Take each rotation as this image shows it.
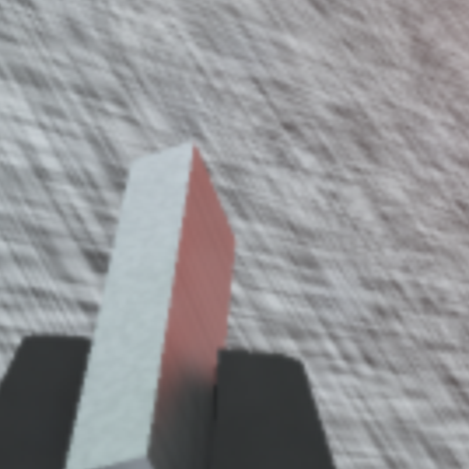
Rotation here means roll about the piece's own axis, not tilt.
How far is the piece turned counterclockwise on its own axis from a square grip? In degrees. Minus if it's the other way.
25.2
